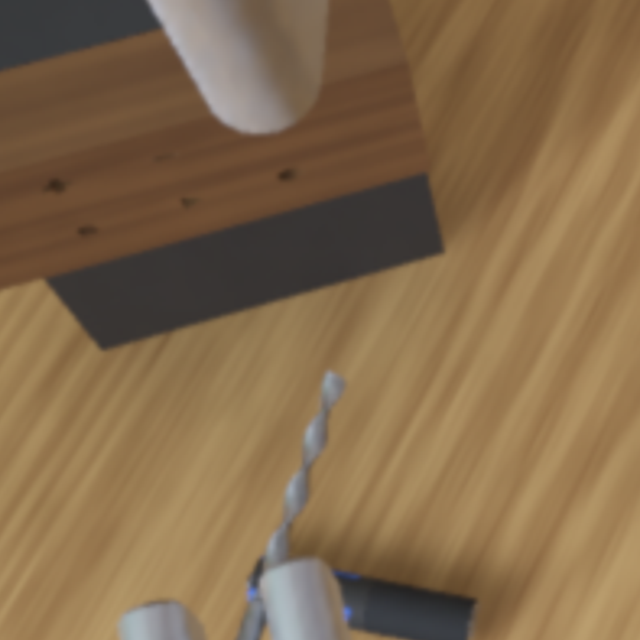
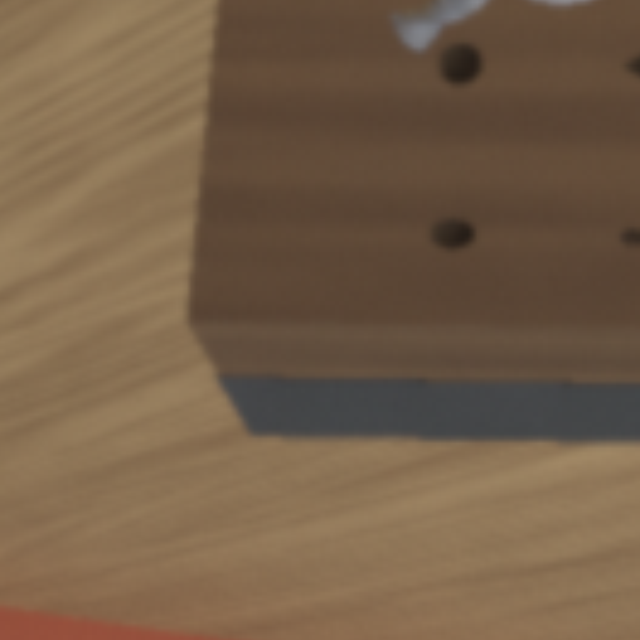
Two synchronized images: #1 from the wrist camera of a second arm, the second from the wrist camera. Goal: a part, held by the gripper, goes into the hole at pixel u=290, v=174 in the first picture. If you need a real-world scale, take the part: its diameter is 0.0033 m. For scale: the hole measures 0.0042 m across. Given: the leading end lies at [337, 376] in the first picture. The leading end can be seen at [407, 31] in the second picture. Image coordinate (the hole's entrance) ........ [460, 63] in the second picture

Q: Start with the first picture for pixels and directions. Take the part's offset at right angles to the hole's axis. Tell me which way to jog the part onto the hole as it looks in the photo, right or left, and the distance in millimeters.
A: Right, 1 millimeter
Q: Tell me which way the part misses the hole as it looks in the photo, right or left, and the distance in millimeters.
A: Left, 1 millimeter
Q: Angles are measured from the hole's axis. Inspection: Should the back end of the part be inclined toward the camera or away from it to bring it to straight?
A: The back end should be inclined 1.7° toward the camera.
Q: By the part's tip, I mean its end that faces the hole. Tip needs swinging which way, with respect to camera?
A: Away from the camera.
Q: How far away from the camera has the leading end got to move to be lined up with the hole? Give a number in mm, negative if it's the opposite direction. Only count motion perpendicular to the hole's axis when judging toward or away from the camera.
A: 17
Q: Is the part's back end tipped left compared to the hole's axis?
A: Yes
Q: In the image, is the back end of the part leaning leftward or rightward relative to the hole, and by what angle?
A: Leftward, 31.4°
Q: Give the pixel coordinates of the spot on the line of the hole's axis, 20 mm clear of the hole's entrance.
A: [317, 281]
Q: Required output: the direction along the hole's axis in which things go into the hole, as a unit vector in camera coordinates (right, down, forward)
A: [-0.29, -0.86, 0.42]
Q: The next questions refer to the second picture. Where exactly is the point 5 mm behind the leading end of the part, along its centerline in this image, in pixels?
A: [439, 6]
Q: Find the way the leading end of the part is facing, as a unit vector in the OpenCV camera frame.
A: [-0.51, 0.34, 0.79]
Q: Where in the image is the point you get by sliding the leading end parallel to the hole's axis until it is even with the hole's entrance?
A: [449, 234]
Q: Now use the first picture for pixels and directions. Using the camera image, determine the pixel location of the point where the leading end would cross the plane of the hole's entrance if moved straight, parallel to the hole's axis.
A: [273, 126]
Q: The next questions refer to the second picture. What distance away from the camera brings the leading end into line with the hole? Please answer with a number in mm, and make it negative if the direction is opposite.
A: 16
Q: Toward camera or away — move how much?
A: 16 mm away from the camera.
